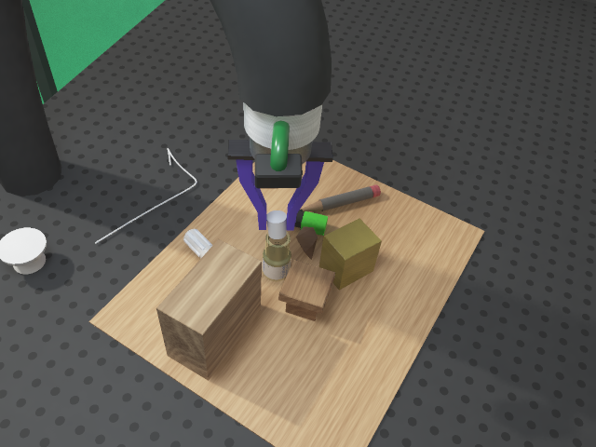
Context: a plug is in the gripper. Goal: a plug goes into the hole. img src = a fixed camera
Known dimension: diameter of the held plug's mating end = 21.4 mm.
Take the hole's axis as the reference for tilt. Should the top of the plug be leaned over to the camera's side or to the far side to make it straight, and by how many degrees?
To the camera's side, 10.1 degrees.
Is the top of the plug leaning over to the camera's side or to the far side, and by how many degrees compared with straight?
To the far side, 10.1 degrees.
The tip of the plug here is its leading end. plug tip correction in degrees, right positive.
-5.2
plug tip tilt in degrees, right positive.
5.2
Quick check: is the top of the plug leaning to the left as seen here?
Yes.
